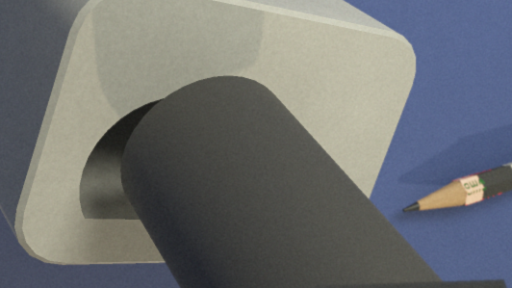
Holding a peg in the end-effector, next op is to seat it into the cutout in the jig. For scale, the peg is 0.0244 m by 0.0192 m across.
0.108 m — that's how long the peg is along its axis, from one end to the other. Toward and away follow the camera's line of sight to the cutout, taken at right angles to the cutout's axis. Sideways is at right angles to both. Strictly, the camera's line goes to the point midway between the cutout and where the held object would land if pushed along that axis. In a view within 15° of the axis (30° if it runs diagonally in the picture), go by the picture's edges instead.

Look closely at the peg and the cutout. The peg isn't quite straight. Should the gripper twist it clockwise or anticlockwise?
clockwise
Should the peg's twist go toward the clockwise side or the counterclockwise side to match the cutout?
clockwise
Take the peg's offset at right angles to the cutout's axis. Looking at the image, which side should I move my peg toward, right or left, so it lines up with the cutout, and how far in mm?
Left, 6.4 mm
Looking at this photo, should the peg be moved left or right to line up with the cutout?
It should be moved left.
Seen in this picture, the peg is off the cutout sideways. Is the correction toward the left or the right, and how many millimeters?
Toward the left, 6.4 mm
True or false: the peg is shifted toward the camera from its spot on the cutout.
True
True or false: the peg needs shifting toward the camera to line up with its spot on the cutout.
False
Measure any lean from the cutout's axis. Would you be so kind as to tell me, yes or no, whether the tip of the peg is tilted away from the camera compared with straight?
No
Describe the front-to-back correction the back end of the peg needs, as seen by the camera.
Leaning toward the camera
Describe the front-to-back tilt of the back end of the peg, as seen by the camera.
Leaning away from the camera
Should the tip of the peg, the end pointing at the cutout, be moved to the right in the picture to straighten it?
No
